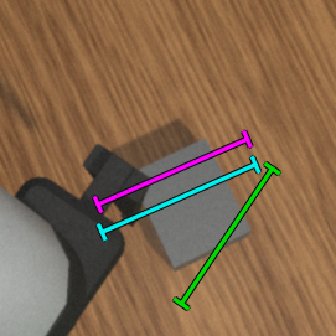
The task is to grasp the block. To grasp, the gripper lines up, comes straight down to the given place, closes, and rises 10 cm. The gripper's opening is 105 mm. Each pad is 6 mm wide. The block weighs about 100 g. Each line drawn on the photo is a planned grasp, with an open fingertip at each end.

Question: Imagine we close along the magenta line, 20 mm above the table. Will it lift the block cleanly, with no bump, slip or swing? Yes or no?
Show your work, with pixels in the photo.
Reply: Open fingertips: (98, 204) and (247, 139)
Way in: clear.
The fingers overlap it by 12 mm from their tips.
Width at the pads: 53 mm
Once gripped, the pads press on it head-on.
Weight: about 100 g
Center of mass: (189, 206), 24 mm horizontally from the middle of where it's gripped
The pads can hold that.
Answer: Yes
